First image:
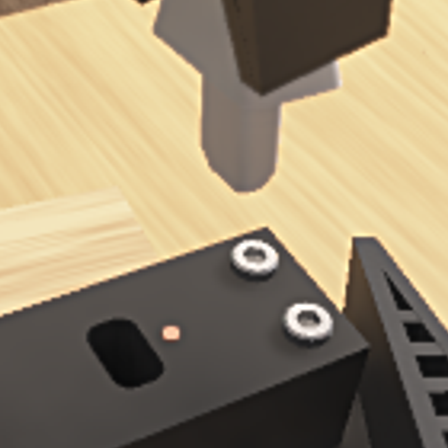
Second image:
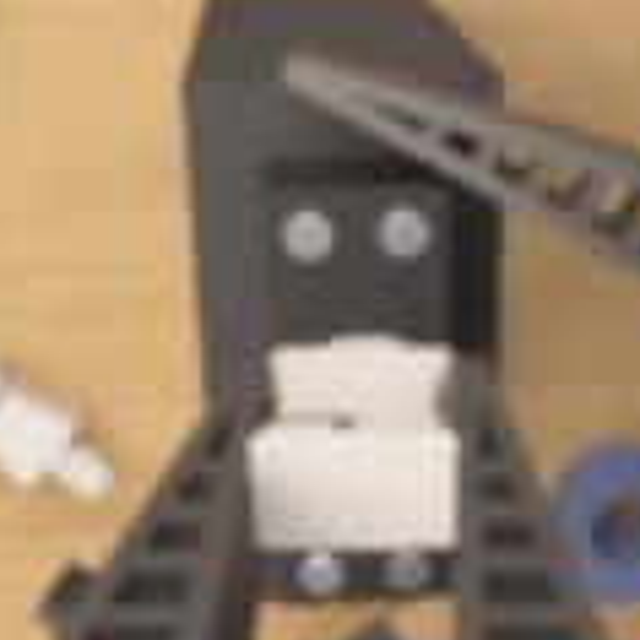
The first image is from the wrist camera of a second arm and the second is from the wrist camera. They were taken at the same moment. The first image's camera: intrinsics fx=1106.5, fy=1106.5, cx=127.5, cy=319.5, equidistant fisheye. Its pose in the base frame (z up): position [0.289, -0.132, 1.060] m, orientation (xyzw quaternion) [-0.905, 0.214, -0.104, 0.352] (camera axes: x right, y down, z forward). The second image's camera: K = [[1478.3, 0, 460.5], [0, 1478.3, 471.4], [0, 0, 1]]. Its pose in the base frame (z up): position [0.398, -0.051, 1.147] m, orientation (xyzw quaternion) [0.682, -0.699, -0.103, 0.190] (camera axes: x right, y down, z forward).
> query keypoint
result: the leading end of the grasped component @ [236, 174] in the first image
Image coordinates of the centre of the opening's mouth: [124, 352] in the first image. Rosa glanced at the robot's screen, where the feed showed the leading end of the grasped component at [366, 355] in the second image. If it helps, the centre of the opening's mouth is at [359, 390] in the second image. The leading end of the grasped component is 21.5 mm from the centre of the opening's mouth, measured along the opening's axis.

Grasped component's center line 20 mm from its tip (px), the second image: [361, 421]
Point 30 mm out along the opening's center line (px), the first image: [135, 141]
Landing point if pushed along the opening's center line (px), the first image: [217, 316]
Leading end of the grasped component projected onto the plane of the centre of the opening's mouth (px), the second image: [355, 298]
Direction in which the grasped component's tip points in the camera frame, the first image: [0.01, 0.74, 0.67]
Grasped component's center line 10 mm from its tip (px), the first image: [241, 91]
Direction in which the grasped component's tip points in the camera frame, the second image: [-0.03, -0.41, 0.91]
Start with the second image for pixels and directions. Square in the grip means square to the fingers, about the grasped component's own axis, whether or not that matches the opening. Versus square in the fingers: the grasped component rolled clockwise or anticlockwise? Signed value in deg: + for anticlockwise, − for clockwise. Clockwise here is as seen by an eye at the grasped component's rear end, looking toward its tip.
0
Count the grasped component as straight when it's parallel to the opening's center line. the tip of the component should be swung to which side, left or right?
left
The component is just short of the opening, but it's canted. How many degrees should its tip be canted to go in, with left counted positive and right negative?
+5°
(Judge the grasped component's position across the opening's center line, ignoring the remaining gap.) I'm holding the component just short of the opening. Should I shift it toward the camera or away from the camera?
I should shift it away from the camera.
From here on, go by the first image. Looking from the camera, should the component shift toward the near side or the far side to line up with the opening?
Near side
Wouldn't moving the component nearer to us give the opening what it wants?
Yes
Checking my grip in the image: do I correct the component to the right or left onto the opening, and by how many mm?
Left, 10.2 mm
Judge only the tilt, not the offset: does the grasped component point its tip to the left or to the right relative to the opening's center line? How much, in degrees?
3° right
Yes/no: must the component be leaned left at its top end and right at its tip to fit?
no
